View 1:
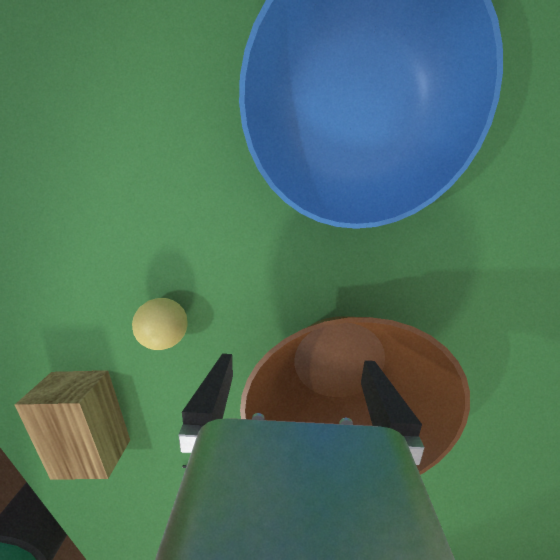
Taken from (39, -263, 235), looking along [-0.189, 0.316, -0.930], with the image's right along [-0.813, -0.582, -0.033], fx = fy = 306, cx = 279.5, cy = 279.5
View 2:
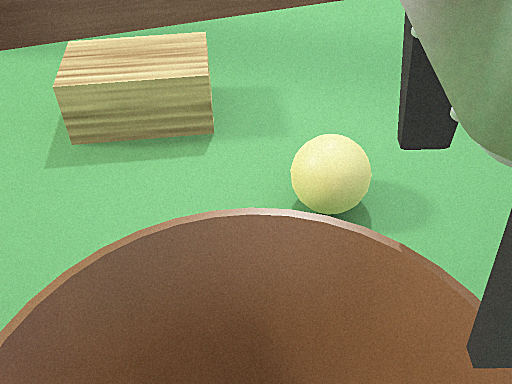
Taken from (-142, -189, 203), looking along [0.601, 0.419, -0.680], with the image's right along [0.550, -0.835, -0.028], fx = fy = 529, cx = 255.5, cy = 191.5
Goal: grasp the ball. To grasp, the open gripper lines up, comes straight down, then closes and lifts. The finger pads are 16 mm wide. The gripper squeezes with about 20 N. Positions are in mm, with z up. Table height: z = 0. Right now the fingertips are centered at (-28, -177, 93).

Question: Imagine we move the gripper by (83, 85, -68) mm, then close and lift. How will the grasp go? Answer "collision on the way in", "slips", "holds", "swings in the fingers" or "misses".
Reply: holds

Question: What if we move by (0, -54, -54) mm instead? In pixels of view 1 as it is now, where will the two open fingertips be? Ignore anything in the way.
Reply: (289, 262) and (398, 266)

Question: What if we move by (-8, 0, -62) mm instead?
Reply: (256, 319) and (353, 324)

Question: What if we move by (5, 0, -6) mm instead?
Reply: (227, 354) and (354, 360)

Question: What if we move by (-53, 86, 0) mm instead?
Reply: (230, 486) and (337, 492)
